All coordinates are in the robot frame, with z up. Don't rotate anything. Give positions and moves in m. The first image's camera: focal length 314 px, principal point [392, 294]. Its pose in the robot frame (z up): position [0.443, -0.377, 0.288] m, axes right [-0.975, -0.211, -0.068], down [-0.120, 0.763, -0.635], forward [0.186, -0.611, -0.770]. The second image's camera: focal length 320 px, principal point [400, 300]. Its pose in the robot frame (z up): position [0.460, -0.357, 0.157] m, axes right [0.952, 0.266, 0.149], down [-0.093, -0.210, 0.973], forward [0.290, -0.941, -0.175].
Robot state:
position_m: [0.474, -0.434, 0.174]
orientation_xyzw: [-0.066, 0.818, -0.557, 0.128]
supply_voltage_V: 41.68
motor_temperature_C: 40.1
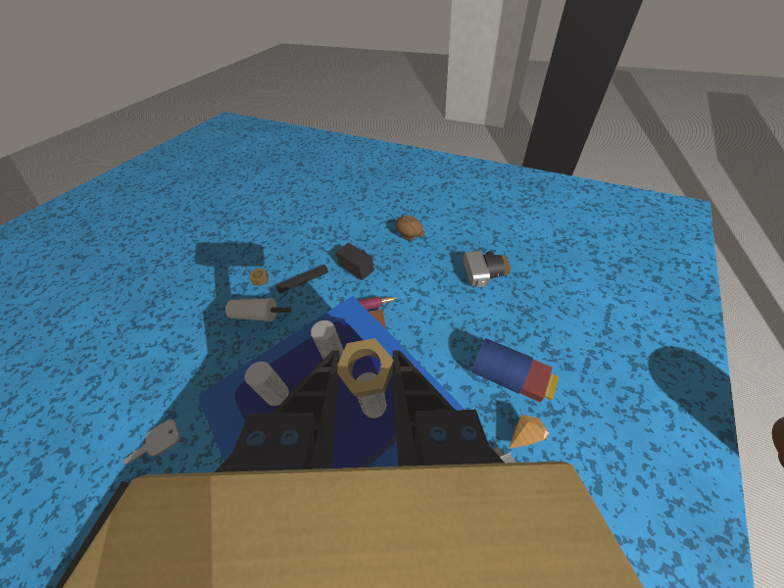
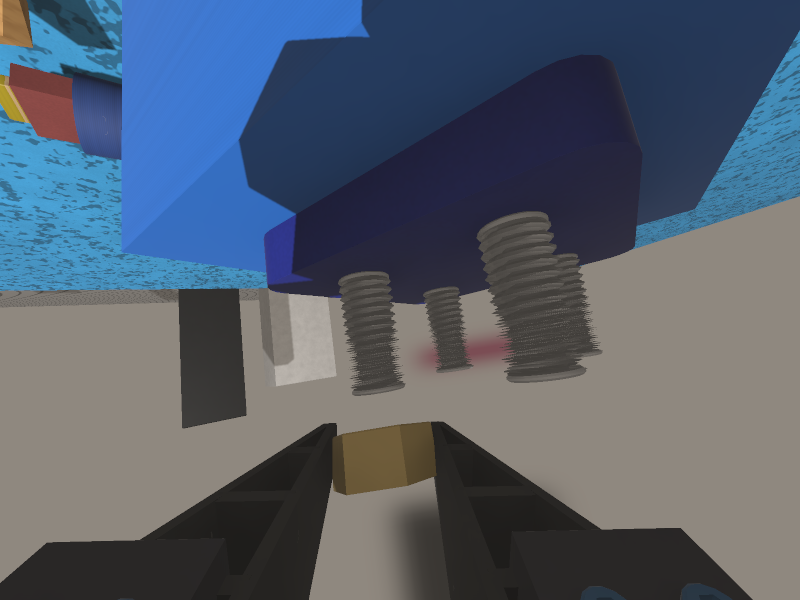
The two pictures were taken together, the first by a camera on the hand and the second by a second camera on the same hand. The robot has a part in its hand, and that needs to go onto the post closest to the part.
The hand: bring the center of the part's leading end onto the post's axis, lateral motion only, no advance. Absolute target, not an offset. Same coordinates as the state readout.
[0.474, -0.432, 0.174]
